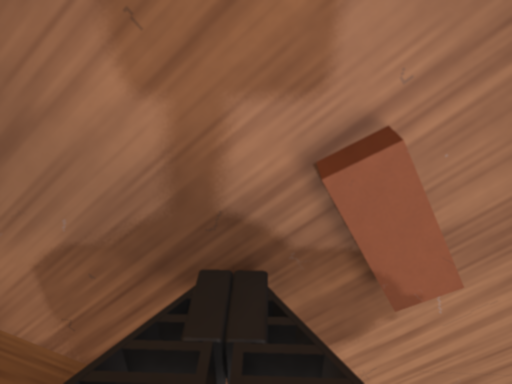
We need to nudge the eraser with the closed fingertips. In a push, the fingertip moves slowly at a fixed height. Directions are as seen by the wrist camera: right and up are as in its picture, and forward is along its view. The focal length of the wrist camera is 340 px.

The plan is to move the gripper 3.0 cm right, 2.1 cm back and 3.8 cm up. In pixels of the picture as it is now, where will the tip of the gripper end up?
(344, 169)

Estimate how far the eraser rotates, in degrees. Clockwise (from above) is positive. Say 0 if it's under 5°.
35
